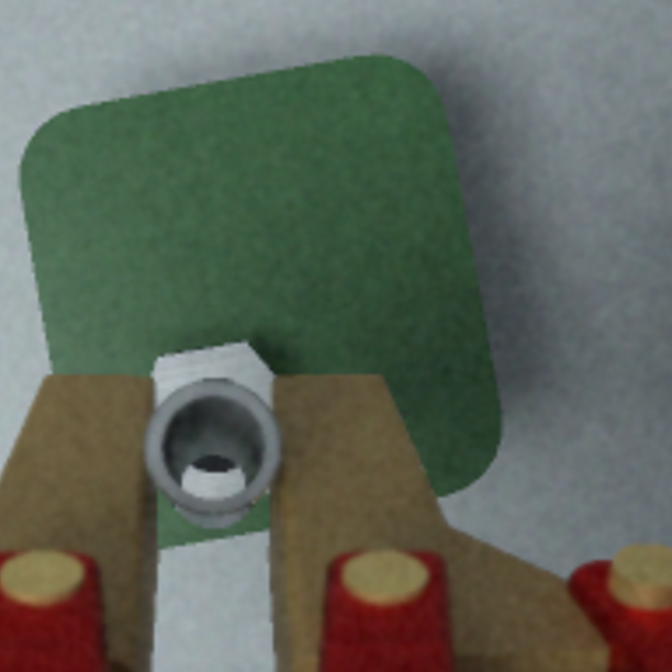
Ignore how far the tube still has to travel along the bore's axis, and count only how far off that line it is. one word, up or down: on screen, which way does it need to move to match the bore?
up

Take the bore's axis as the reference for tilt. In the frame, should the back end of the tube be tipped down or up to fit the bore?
down

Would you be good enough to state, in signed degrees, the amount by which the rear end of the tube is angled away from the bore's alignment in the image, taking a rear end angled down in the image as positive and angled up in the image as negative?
-9°

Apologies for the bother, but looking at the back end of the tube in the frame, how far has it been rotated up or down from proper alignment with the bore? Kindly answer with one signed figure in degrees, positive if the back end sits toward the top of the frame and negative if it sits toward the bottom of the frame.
+9°
